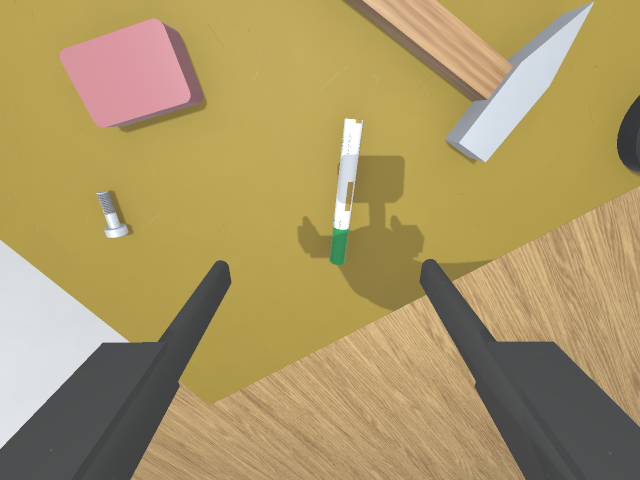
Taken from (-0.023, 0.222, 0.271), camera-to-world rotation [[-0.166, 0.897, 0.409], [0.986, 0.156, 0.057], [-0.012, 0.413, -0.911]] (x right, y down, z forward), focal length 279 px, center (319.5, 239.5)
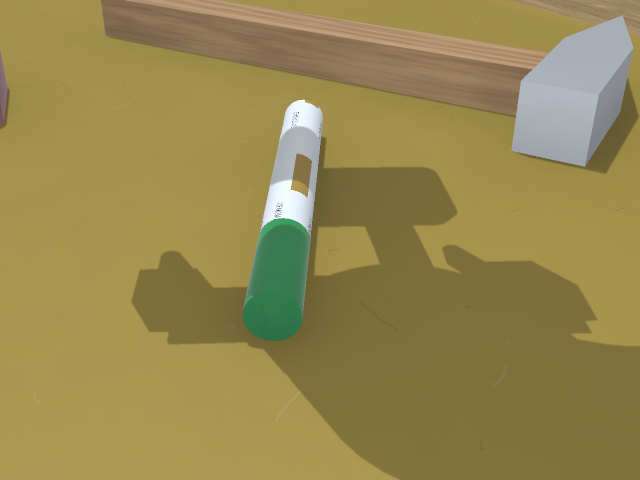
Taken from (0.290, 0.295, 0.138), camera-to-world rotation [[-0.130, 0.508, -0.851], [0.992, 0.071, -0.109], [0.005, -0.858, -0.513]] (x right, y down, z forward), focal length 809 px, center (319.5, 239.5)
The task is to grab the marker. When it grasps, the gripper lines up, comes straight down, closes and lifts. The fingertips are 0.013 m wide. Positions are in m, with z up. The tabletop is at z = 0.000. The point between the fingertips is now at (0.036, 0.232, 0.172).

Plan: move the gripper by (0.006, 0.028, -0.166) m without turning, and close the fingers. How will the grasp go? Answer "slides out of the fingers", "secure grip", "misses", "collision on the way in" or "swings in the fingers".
secure grip

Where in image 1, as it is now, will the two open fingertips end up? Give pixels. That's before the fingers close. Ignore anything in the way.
(311, 193) and (392, 192)

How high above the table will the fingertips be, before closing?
0.006 m
